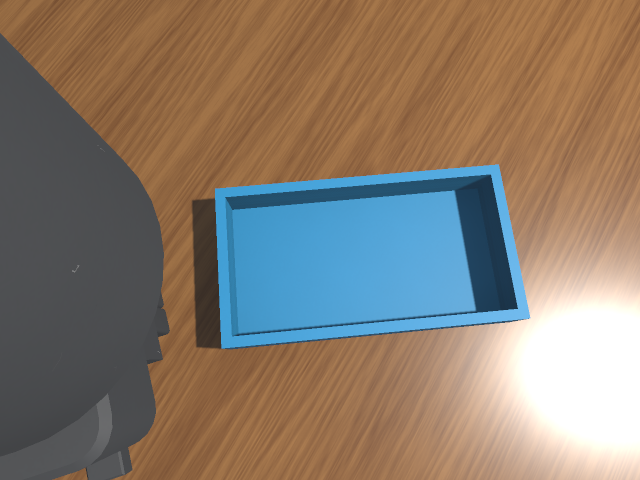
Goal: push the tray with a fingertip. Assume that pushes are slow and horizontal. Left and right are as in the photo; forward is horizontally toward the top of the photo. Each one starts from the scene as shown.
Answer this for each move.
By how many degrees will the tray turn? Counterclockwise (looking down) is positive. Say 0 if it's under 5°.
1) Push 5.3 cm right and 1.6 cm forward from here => 0
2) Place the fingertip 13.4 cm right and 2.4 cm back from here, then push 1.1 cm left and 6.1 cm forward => 37
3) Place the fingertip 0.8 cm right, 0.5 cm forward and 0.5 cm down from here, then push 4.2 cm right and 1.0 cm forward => 0
